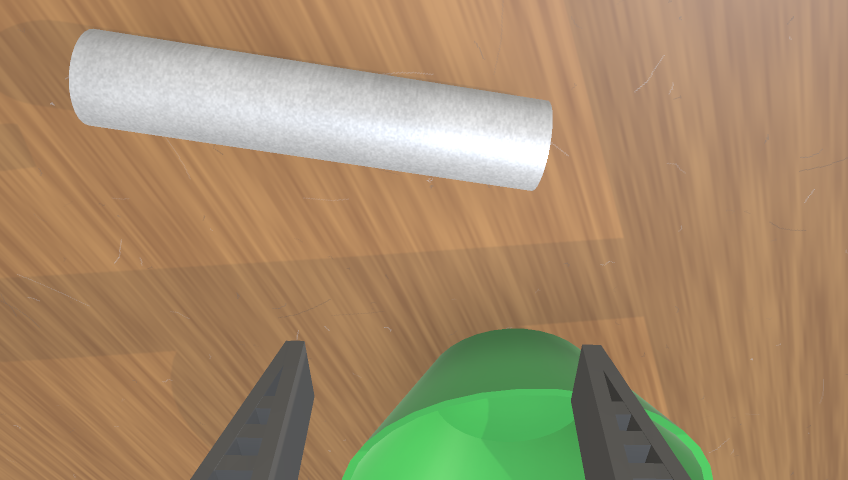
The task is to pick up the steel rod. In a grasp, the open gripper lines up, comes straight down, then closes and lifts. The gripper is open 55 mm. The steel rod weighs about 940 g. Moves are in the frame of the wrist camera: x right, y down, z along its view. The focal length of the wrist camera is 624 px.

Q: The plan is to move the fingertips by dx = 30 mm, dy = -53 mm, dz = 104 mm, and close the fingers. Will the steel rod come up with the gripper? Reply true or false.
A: false

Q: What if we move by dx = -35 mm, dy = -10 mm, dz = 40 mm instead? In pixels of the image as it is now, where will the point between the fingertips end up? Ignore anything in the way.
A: (307, 304)

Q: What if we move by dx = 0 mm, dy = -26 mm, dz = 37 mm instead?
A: (438, 246)
